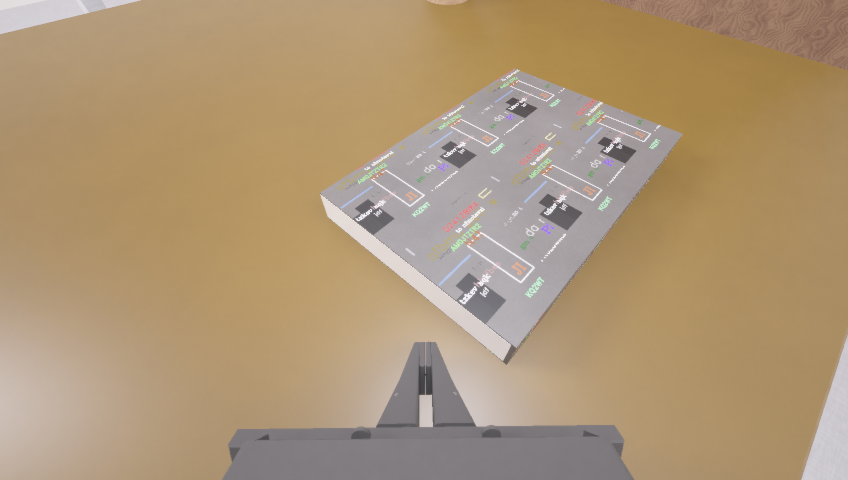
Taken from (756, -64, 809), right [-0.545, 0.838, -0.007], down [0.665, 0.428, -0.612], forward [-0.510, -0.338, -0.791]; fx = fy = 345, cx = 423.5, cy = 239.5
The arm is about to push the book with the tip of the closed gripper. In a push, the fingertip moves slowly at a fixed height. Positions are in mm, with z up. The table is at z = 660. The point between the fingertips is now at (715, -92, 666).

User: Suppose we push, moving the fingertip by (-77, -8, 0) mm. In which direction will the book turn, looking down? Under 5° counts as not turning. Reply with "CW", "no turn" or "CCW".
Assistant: no turn

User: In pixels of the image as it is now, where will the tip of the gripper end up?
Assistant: (489, 228)

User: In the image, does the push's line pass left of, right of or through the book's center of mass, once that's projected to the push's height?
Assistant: Through it
